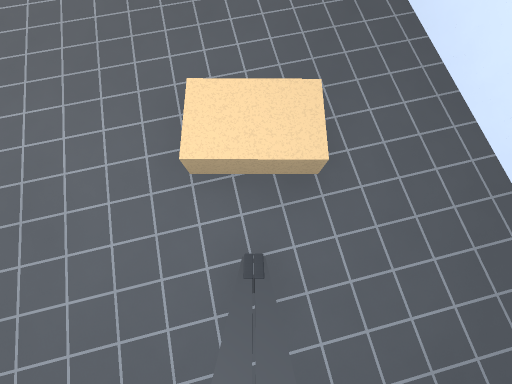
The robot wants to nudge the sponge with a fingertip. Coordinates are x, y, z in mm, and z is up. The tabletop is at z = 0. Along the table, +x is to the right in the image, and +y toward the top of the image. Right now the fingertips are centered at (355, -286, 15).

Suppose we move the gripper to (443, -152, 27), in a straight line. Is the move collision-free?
No.

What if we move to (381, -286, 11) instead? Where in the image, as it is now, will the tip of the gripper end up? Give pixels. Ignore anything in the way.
(293, 261)

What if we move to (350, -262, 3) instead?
(246, 227)
